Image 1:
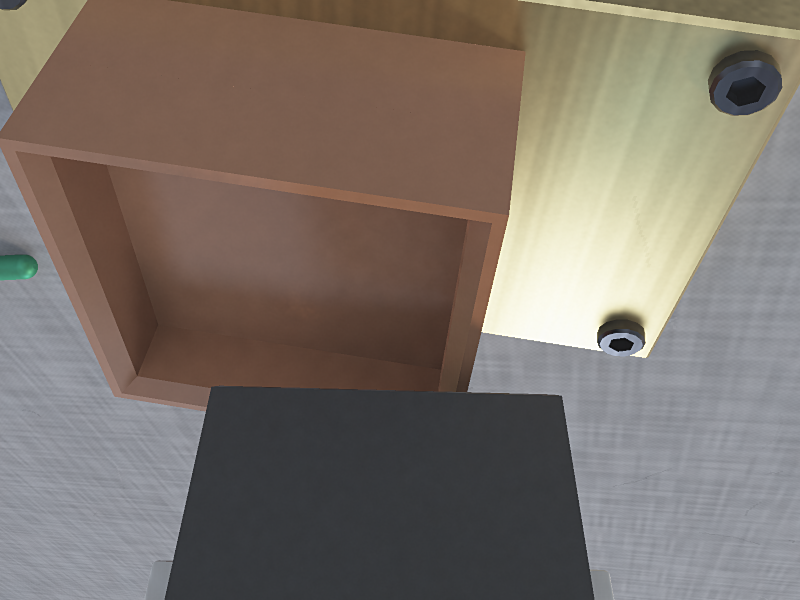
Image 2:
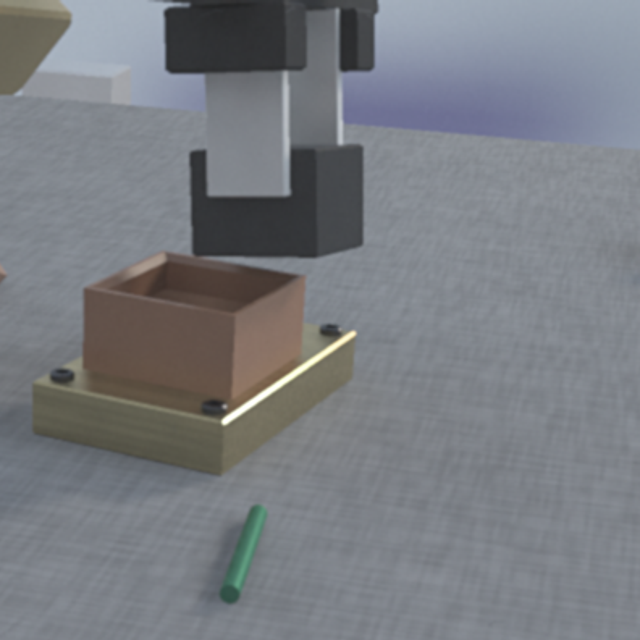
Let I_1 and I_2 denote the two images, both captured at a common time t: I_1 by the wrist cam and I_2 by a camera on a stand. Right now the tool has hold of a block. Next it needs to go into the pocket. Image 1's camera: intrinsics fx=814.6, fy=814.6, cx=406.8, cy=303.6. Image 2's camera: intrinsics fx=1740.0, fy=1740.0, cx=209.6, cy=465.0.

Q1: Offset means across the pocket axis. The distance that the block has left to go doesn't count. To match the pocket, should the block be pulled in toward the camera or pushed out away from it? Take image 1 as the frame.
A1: Pulled in
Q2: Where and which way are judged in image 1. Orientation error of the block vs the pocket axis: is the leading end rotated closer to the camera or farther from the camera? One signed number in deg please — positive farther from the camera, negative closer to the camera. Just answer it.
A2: 9
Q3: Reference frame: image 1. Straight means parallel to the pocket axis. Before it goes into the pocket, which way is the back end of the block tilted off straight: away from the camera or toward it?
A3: The back end is tilted 9° toward the camera.
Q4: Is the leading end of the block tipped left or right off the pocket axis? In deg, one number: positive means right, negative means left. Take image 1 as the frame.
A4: -7
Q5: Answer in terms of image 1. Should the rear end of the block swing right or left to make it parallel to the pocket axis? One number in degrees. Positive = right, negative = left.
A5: -7
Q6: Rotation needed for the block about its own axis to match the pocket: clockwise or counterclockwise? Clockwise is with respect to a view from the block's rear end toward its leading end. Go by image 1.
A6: clockwise
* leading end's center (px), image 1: (384, 480)
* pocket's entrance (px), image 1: (269, 325)
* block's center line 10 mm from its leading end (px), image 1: (382, 562)
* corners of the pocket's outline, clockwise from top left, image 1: (41, 168), (468, 234), (431, 436), (132, 388)
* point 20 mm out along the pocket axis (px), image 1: (213, 506)
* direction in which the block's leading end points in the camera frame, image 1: [0.01, -0.72, 0.70]
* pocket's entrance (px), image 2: (197, 281)
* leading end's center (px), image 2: (279, 251)
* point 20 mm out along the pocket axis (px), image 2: (199, 206)
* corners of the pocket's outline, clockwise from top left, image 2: (99, 286), (167, 254), (291, 275), (230, 310)
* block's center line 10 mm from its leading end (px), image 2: (278, 213)
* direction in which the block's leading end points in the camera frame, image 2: [0.02, 0.98, 0.21]
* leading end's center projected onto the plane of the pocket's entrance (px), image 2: (278, 278)
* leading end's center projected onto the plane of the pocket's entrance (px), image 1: (395, 423)
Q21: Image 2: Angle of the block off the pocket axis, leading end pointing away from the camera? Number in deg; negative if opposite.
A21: -10
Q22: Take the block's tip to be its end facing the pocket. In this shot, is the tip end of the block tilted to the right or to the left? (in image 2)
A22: It's tilted to the right.
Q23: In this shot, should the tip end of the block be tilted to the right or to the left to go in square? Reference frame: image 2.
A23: It should be tilted to the left.
